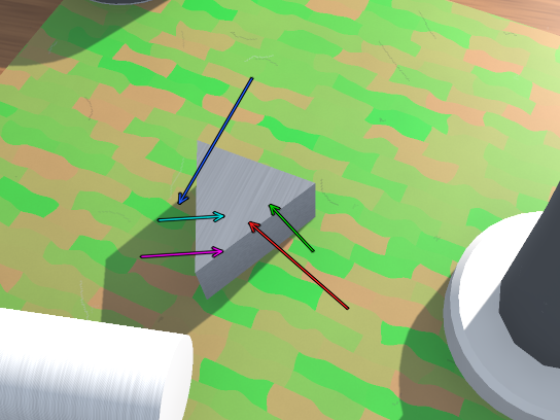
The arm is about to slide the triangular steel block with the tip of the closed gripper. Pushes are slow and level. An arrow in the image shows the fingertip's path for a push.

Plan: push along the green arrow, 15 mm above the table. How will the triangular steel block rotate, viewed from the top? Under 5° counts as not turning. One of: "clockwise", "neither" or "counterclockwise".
counterclockwise
